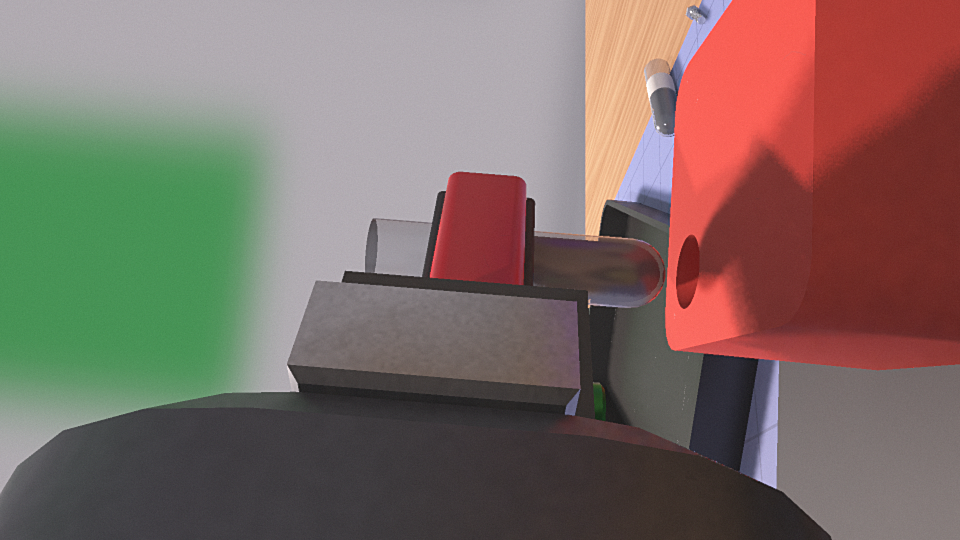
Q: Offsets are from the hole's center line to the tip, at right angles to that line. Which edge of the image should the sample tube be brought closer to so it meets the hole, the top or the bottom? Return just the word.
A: top
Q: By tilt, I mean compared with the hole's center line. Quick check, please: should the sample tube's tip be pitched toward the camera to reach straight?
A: No
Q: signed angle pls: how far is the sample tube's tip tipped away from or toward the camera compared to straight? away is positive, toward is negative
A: -2°
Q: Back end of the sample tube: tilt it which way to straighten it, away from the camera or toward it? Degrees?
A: Toward the camera, 2°
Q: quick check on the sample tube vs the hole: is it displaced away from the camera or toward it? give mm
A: toward the camera, 2.5 mm
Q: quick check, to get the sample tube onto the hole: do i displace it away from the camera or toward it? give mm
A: away from the camera, 2.5 mm
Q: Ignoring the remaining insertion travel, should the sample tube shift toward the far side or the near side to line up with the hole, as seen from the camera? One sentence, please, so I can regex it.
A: It should shift toward the far side.
